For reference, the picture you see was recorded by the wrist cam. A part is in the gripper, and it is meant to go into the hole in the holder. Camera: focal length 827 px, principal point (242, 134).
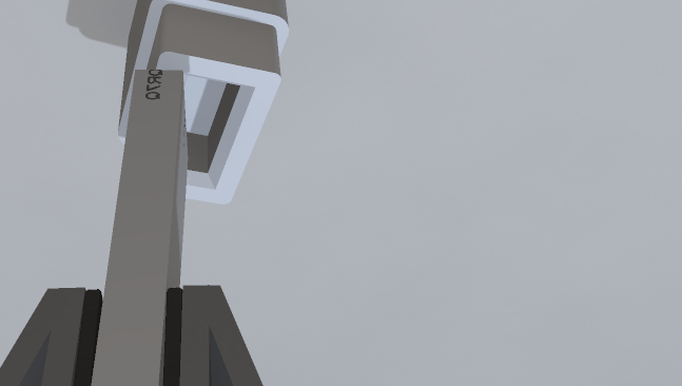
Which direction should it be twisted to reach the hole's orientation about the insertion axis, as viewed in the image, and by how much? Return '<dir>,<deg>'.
clockwise,16

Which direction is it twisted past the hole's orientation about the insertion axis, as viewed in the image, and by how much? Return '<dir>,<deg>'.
counterclockwise,16

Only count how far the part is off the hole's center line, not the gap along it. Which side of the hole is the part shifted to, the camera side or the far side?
The camera side, 5.2 mm.

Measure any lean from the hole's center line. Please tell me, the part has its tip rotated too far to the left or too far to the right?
Too far to the right.

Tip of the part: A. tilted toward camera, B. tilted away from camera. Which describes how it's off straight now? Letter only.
A

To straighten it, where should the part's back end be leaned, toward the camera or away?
It should be leaned toward the camera.

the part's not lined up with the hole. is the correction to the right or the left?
to the right

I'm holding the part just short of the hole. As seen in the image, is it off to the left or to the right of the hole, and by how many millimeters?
To the left, 5.6 mm

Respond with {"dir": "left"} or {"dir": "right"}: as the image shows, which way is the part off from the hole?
{"dir": "left"}
